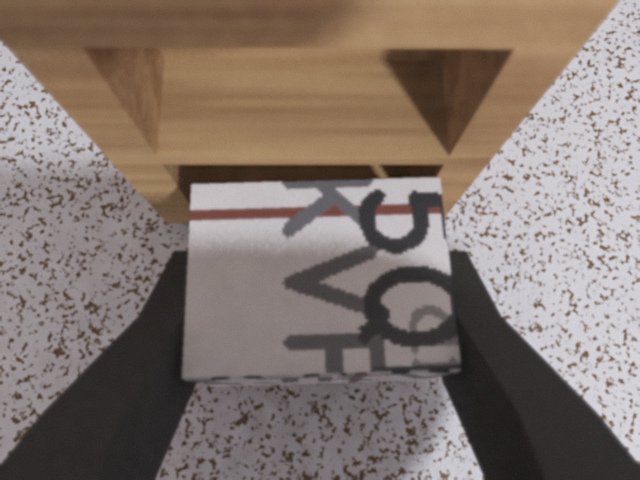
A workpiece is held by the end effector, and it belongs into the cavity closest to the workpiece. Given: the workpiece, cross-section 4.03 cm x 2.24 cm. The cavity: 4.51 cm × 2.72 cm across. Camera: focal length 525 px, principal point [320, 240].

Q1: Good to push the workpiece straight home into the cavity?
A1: No. Swing the workpiece's back end 3 degrees away from the viewer, pivoting on its leading end. Shift the workpiece 2.1 mm to the left. Then slide it straight in.
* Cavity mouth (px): [305, 193]
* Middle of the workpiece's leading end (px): [316, 205]
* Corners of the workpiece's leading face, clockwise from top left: [191, 182], [439, 175], [416, 222], [217, 228]
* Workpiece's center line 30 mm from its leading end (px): [321, 374]
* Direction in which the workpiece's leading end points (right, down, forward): [-0.03, -0.95, 0.31]
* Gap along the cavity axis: 2.4 mm
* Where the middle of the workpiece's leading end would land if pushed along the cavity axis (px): [316, 192]
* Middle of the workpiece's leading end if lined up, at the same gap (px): [305, 206]
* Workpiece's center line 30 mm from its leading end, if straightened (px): [317, 374]
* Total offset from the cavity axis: 2.2 mm
